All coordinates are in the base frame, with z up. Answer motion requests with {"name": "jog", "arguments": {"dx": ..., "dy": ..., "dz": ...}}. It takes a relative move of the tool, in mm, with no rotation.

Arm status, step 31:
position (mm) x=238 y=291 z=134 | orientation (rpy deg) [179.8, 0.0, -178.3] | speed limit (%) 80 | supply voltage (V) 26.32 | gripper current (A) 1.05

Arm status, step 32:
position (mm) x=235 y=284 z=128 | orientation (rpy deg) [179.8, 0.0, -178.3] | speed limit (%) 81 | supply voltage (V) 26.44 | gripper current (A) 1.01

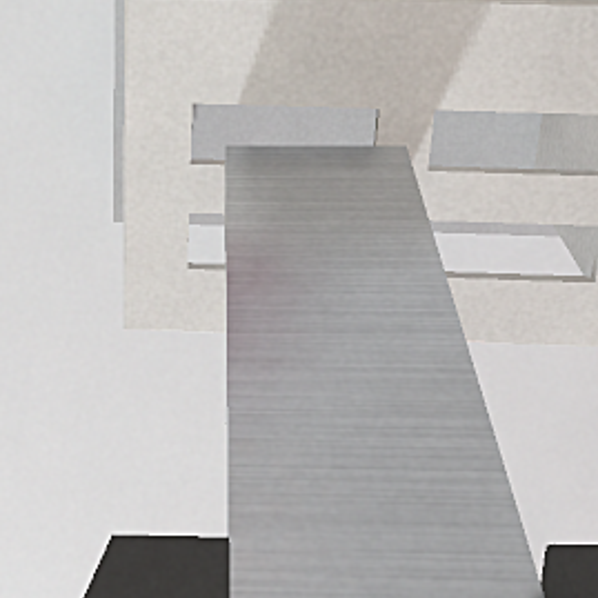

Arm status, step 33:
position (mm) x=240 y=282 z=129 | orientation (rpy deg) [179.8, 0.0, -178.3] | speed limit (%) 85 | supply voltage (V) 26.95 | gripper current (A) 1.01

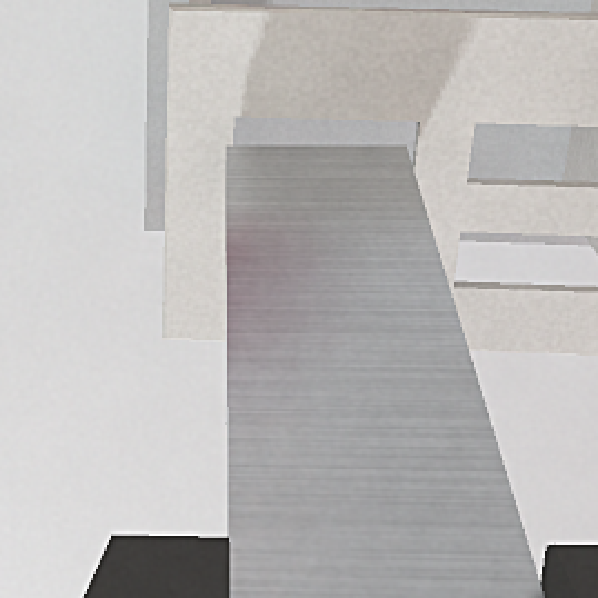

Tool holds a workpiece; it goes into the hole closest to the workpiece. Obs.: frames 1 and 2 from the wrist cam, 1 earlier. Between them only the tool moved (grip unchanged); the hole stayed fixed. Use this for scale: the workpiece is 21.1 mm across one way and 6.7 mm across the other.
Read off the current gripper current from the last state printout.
1.01 A
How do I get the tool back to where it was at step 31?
{"name": "jog", "arguments": {"dx": -2, "dy": 9, "dz": 5}}
